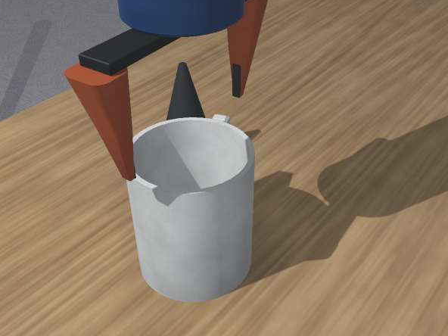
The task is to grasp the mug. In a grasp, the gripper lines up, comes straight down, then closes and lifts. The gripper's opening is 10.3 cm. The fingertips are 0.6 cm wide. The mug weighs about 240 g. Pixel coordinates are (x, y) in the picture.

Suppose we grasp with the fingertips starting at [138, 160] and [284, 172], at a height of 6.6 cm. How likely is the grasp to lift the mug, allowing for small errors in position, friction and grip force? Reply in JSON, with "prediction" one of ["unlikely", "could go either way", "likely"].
{"prediction": "could go either way"}
